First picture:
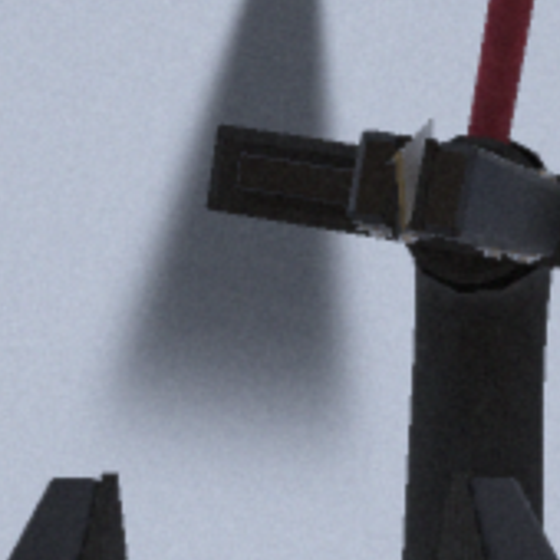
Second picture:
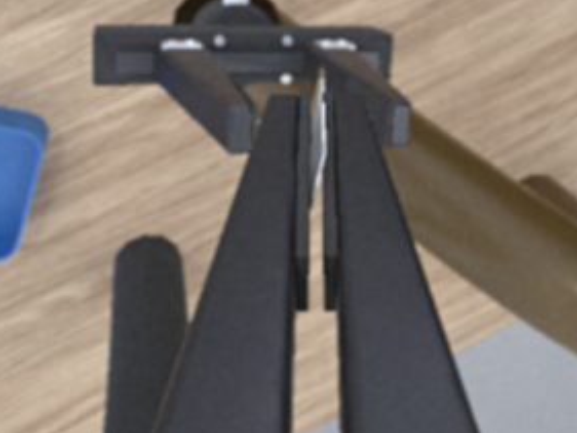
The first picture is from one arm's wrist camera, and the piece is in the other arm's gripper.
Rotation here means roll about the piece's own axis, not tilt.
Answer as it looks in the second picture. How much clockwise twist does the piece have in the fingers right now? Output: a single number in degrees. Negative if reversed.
12.5
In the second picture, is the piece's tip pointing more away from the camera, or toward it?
Away
